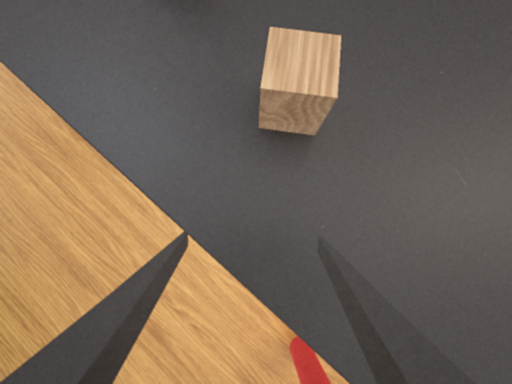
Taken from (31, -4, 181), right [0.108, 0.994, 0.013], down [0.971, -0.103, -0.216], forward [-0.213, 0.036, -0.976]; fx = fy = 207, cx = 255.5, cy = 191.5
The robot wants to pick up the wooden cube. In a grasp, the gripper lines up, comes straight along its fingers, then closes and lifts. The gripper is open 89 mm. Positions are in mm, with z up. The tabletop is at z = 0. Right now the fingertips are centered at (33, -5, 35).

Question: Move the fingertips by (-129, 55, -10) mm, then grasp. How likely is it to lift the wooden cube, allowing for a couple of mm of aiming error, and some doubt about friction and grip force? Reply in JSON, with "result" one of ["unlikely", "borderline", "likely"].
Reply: {"result": "likely"}
